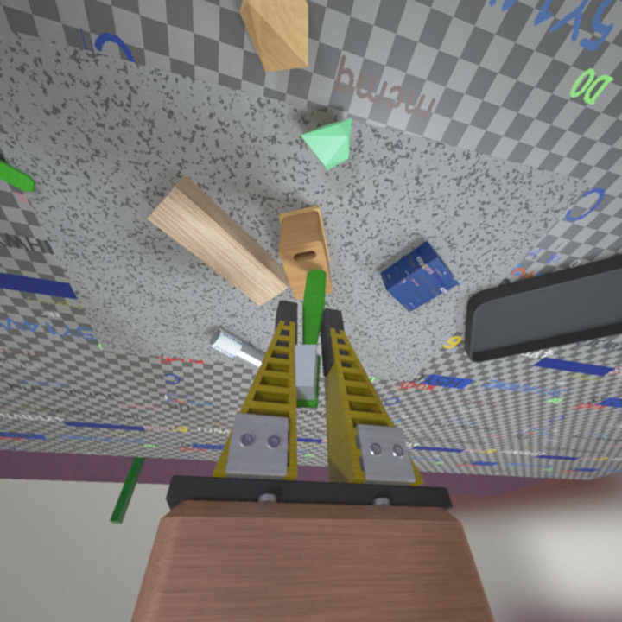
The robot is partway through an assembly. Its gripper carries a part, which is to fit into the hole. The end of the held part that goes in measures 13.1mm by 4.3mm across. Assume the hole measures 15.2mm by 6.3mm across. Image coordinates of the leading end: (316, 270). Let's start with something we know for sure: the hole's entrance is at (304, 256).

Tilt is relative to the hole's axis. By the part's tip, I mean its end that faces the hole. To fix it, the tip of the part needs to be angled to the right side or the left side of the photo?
It needs to be angled to the left side.
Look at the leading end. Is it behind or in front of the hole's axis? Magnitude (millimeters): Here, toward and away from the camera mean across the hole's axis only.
12 mm behind
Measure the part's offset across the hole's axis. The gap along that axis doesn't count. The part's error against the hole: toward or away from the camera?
Away
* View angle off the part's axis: 32°
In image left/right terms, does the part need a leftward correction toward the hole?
Yes
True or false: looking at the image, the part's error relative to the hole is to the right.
True
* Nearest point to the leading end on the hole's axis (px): (304, 256)
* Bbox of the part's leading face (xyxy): [311, 269, 322, 272]
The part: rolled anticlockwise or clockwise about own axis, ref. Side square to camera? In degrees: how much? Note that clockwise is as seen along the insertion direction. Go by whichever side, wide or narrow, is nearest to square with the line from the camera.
9° anticlockwise
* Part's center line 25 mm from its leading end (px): (314, 292)
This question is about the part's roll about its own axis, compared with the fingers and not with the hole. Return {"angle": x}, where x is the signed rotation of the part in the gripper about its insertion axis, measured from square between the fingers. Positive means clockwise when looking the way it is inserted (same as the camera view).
{"angle": -20}
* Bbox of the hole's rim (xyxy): [293, 250, 316, 261]
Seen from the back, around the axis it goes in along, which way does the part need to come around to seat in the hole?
Counterclockwise
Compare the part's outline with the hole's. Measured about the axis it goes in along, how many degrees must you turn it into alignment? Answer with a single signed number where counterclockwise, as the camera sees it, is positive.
+8 degrees
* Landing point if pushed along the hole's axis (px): (316, 270)
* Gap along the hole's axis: 1 mm
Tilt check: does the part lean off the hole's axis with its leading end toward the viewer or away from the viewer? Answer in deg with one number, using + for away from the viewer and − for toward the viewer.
5
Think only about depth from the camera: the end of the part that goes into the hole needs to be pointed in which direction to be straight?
Toward the camera
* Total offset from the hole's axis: 14 mm
